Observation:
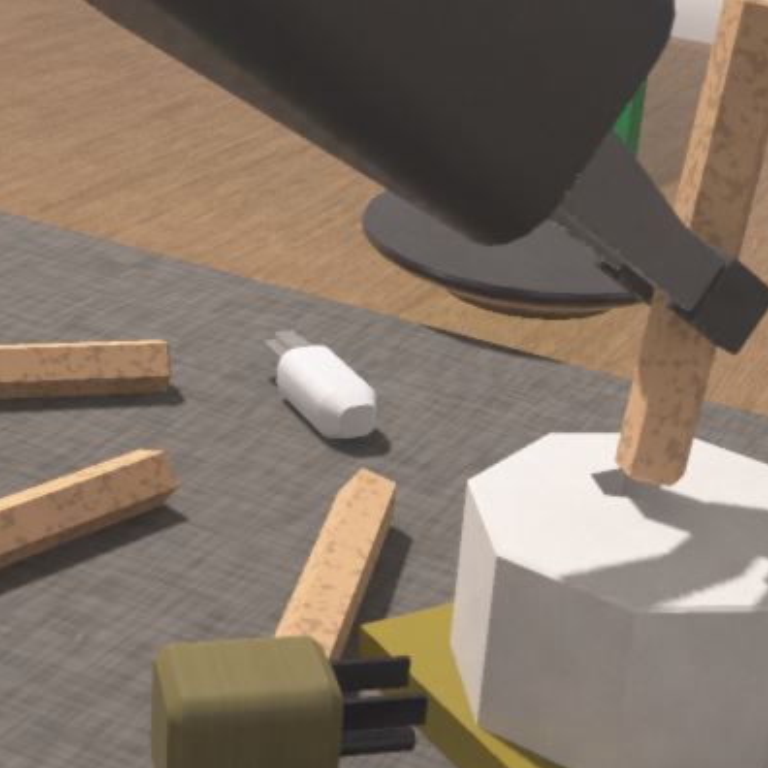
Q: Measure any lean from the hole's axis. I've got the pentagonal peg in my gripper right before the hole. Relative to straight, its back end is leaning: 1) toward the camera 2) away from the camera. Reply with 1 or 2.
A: 2
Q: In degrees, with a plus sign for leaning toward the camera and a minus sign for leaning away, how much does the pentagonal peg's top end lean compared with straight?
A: -10°
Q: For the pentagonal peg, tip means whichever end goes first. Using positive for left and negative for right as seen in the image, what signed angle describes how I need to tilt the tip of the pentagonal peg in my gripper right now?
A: -5°
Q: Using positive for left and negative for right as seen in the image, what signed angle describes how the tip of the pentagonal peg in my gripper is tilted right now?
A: 5°
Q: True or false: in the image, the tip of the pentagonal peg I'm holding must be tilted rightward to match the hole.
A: True
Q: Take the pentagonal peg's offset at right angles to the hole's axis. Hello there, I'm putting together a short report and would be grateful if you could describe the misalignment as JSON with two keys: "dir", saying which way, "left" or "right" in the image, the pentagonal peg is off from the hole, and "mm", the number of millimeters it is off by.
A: {"dir": "right", "mm": 4.1}
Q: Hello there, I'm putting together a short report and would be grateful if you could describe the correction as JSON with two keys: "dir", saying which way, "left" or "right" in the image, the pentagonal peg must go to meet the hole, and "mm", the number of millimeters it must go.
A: {"dir": "left", "mm": 4.1}
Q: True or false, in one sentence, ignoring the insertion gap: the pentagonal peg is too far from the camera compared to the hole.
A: False, it is not too far from the camera.
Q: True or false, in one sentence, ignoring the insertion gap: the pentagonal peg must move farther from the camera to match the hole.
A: True, it must move farther from the camera.
